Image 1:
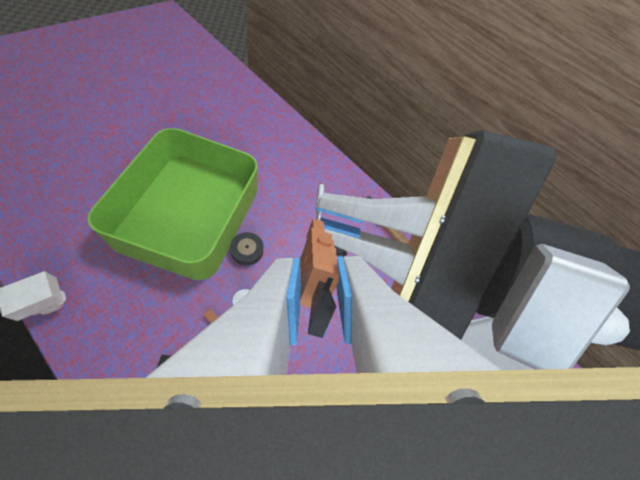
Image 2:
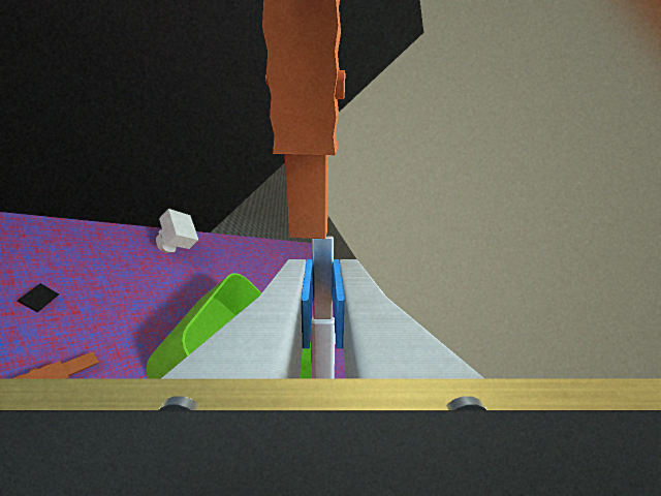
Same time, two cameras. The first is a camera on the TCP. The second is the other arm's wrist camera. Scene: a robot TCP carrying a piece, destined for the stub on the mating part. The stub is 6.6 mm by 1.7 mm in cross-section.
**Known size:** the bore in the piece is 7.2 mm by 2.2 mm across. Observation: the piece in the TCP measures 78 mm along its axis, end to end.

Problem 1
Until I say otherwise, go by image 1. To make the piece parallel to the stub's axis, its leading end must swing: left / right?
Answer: right
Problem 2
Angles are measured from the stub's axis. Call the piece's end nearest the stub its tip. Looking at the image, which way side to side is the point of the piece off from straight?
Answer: Left
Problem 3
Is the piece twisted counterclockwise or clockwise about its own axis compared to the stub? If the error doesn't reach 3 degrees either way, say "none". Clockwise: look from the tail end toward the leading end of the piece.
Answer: clockwise
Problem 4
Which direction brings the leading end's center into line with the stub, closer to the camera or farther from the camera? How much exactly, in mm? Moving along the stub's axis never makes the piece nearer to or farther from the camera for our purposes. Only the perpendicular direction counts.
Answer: closer, 4.0 mm
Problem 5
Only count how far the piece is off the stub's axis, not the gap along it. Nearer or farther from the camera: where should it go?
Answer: nearer
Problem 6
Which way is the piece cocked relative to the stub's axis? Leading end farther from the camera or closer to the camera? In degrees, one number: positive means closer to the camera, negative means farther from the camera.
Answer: 0
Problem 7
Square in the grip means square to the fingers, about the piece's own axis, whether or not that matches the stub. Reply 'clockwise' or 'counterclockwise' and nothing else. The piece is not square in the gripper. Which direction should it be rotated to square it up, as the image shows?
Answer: counterclockwise
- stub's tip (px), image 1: [318, 221]
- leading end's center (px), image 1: [314, 229]
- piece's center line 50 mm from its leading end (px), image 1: [318, 273]
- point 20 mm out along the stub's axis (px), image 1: [317, 234]
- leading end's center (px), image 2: [308, 234]
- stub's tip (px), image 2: [322, 236]
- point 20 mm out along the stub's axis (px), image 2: [322, 168]
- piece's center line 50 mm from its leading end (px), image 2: [303, 26]
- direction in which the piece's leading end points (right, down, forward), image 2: [0.00, 0.86, 0.52]
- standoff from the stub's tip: 0.3 mm
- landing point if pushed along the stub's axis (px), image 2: [309, 235]
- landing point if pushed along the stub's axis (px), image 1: [314, 228]
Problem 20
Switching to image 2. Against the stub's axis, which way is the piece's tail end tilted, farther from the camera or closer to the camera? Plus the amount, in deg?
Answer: closer, 3 degrees
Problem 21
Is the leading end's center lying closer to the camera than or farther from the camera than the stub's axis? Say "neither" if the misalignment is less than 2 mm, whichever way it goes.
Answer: neither
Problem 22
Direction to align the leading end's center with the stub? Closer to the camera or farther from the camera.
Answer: closer
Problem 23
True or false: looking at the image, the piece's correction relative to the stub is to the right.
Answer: True
